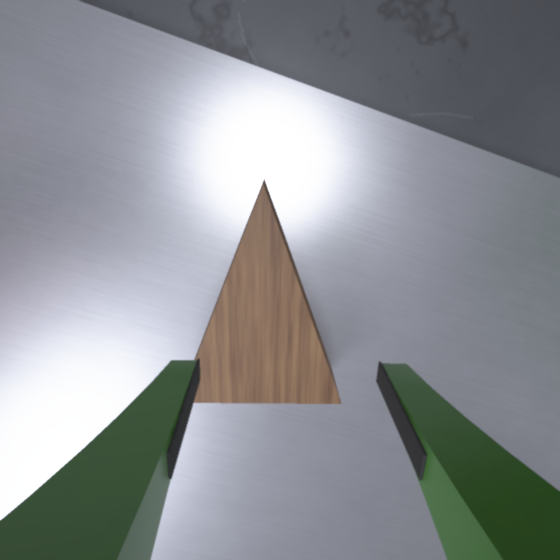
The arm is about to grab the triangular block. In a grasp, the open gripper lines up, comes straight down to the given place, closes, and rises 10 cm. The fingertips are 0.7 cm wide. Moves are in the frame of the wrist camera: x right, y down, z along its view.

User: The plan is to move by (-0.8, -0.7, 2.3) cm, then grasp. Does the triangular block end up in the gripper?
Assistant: No

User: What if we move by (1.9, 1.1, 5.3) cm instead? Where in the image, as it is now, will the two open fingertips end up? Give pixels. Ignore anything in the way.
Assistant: (270, 367) and (391, 369)

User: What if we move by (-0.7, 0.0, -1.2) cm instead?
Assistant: (165, 378) and (362, 381)

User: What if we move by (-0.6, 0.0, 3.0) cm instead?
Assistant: (199, 350) and (340, 352)

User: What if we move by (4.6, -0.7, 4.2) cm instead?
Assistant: (338, 326) and (467, 329)

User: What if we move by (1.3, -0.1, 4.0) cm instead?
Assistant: (253, 342) and (385, 344)

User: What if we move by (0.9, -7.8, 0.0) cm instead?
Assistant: (231, 101) and (407, 108)

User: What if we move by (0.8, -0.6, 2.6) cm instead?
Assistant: (237, 334) and (381, 337)

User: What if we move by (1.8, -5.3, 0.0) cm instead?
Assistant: (262, 186) and (438, 192)
